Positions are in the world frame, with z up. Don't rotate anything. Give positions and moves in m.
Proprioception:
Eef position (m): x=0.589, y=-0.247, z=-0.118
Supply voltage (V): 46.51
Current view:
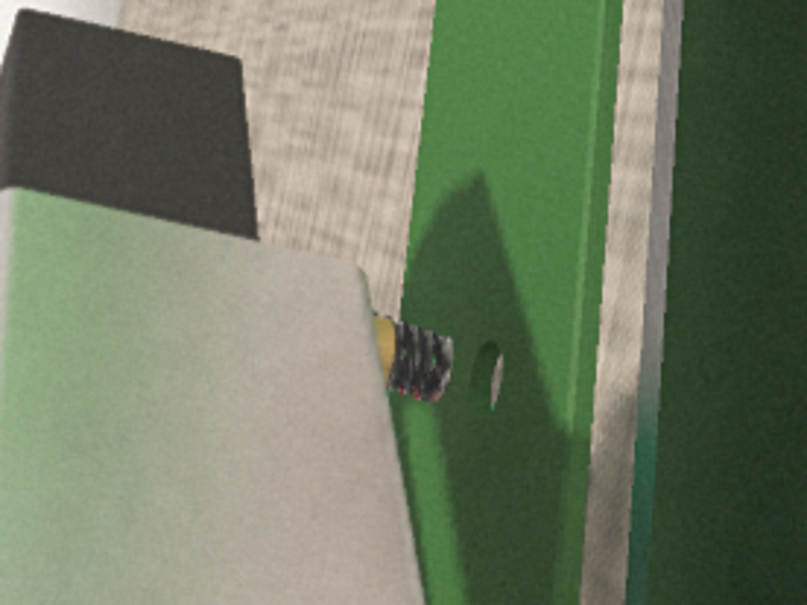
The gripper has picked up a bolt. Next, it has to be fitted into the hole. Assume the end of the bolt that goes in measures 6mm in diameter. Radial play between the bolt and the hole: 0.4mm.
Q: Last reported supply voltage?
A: 46.51 V
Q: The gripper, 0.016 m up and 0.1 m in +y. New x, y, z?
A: x=0.589, y=-0.147, z=-0.102
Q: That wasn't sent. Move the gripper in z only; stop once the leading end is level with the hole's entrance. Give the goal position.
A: x=0.589, y=-0.247, z=-0.122
